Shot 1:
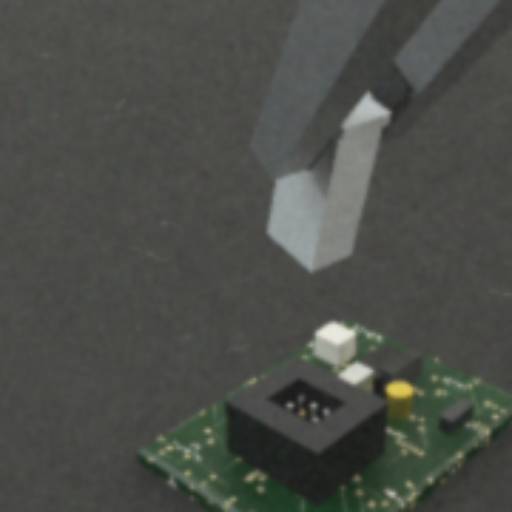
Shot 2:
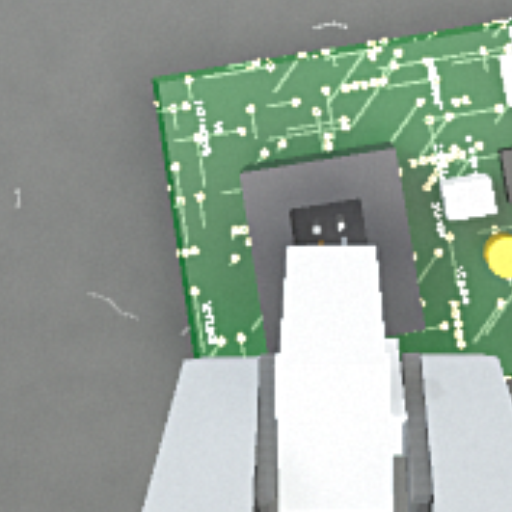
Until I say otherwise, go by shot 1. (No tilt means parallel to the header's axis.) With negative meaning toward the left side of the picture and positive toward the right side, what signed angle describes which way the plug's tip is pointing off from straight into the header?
-9°

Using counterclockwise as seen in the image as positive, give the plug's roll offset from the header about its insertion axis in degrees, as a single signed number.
-8

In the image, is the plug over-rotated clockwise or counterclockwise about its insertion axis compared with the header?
clockwise

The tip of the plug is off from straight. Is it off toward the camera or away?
away

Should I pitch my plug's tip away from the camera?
No.
